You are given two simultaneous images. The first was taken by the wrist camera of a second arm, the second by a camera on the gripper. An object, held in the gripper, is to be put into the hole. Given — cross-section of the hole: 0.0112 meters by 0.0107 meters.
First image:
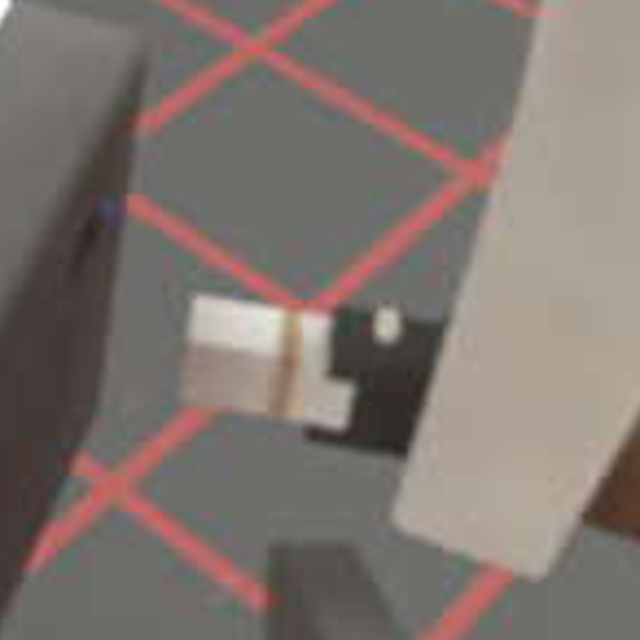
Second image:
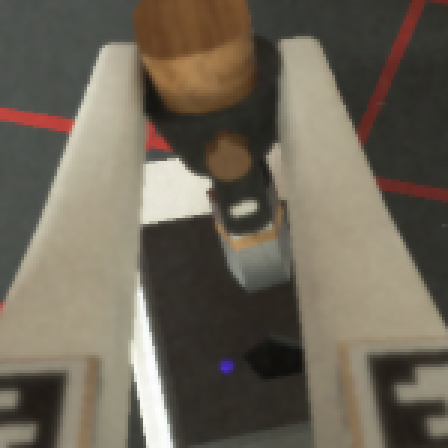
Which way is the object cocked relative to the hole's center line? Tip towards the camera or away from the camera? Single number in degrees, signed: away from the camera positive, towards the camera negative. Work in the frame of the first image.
-7.7
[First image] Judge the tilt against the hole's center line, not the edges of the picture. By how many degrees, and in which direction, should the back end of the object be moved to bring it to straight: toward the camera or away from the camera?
7.7°, toward the camera
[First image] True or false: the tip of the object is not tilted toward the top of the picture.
True
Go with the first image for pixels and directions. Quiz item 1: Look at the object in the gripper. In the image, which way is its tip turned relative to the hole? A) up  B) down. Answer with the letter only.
B
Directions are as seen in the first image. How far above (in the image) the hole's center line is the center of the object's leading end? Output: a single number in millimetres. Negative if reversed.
-5.2
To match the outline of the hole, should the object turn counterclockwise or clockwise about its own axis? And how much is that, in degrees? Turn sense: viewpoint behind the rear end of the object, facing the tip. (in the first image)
counterclockwise, 4.0 degrees
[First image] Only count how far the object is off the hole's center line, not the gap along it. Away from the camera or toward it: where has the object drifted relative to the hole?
Away from it
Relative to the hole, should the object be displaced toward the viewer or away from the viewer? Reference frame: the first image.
Toward the viewer
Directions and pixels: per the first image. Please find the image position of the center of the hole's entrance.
(80, 264)
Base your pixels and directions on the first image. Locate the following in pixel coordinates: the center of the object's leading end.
(183, 350)
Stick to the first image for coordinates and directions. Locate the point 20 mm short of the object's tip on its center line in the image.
(376, 383)
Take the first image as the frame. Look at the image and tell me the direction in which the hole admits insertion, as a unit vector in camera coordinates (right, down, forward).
[-0.93, -0.29, 0.22]
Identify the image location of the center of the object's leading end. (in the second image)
(264, 269)
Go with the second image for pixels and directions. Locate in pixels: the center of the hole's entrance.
(276, 356)
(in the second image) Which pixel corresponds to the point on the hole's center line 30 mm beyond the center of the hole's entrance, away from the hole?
(270, 207)
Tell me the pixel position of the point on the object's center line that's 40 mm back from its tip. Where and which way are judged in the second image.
(206, 68)
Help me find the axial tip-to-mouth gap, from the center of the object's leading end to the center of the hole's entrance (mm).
12.0 mm
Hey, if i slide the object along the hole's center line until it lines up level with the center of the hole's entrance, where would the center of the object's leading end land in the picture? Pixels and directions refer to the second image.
(266, 326)
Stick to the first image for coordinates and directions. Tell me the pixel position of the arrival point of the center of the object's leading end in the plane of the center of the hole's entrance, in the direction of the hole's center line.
(74, 316)
